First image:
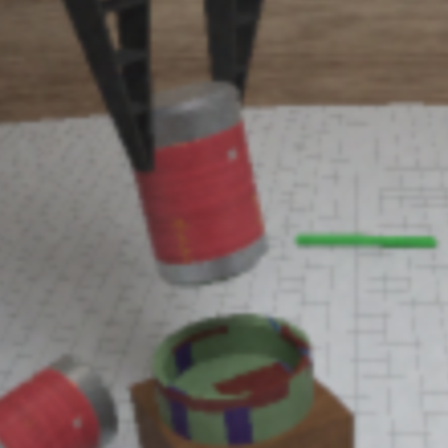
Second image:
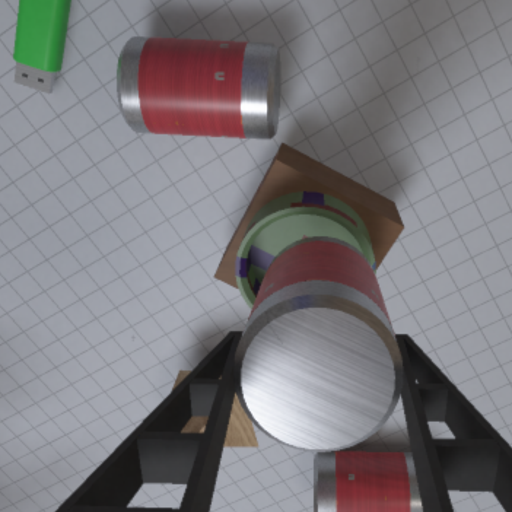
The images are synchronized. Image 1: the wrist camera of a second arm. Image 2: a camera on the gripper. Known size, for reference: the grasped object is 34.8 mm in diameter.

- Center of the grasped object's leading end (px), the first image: x=215, y=265
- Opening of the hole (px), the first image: x=231, y=353
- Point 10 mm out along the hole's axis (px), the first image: x=228, y=325
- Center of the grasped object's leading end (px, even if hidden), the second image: x=320, y=290
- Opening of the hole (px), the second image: x=305, y=273
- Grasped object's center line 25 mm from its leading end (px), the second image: x=319, y=322
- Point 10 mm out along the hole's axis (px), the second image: x=304, y=286
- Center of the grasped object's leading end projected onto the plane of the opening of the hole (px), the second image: x=320, y=253
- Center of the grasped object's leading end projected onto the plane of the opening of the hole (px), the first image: x=222, y=339
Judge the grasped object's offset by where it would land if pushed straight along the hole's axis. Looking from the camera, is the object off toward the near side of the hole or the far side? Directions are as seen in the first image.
Far side
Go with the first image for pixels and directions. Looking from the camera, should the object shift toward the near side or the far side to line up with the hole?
Near side
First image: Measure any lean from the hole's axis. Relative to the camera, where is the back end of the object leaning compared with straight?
Away from the camera
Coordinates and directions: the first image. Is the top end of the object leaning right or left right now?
Left
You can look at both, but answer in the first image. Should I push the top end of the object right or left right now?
Right
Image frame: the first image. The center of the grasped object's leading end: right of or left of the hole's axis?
Left
